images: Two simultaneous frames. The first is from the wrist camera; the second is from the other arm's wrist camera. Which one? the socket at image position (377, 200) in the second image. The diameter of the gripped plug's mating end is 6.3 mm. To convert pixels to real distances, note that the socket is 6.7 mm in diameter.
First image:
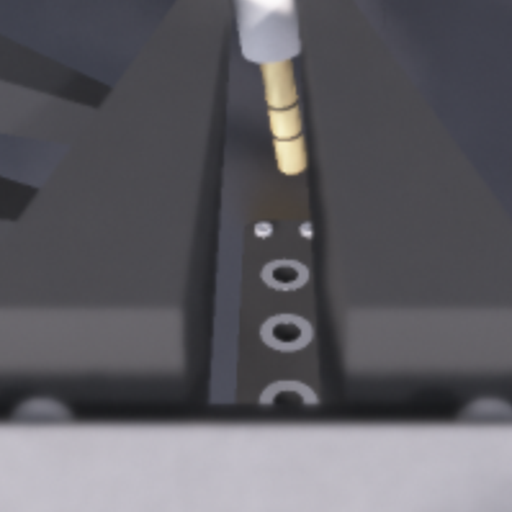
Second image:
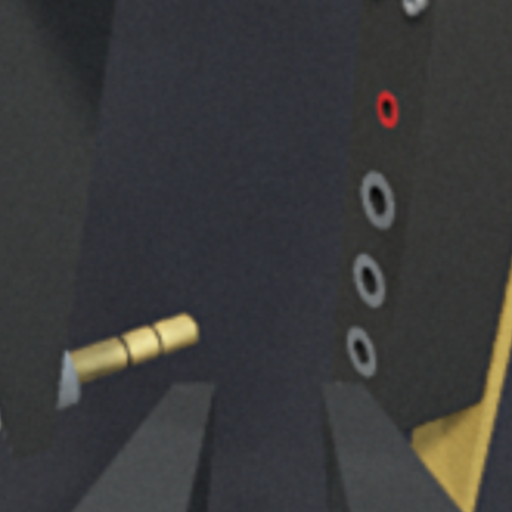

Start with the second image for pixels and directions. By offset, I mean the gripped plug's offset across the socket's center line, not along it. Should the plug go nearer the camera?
Yes
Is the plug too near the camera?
No
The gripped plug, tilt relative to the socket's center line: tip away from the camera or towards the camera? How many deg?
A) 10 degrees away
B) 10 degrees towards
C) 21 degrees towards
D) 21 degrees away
A
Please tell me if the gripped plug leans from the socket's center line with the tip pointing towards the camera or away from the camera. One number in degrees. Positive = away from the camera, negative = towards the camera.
10
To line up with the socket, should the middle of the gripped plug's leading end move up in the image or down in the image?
up
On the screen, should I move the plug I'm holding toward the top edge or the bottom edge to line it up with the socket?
top
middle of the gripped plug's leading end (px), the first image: [293, 167]
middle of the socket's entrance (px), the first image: [288, 402]
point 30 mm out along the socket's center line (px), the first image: [289, 281]
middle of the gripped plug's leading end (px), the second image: [191, 328]
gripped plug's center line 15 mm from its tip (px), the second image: [130, 349]
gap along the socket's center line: 43.7 mm
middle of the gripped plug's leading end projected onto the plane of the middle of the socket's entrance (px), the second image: [366, 275]
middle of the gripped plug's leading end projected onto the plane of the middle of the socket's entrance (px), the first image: [291, 334]
